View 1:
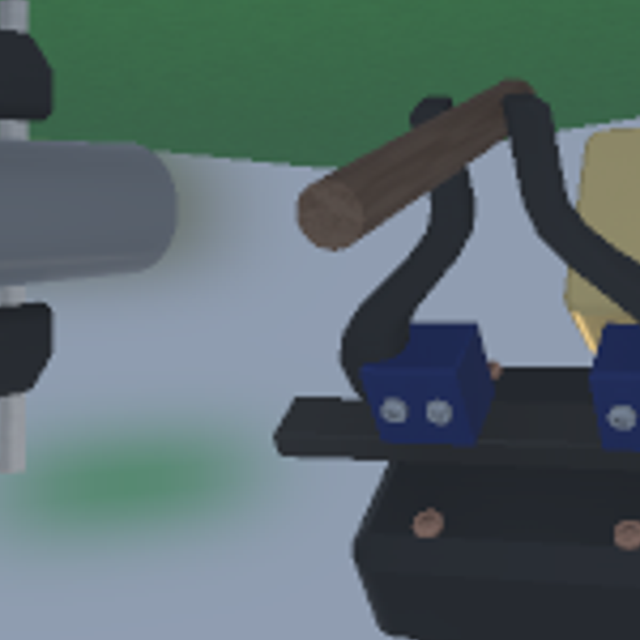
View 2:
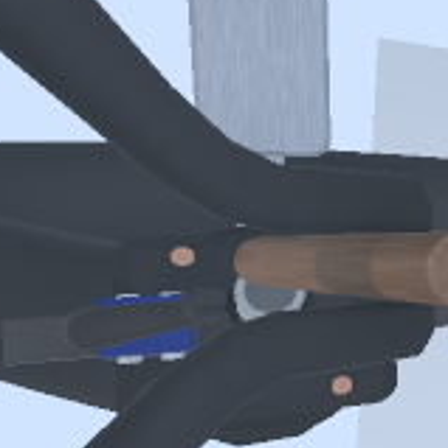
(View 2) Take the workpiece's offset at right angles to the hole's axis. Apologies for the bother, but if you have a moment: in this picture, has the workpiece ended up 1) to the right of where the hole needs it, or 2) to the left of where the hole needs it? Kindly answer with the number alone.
2
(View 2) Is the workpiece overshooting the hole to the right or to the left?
left
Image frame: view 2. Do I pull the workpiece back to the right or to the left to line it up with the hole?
right
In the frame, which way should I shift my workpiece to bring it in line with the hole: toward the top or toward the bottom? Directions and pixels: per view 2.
bottom
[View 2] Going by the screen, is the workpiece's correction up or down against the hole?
The correction is down on the screen.
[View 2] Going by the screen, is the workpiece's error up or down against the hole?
The error is up on the screen.
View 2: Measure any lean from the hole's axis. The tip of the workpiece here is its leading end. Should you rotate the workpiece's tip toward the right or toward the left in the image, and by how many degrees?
Toward the right, 15°
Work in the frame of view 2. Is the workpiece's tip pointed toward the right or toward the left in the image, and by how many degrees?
Toward the left, 15°
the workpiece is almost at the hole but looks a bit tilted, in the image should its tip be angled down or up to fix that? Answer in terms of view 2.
its tip should be angled down.
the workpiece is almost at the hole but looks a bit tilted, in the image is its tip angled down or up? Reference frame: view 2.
its tip is angled up.
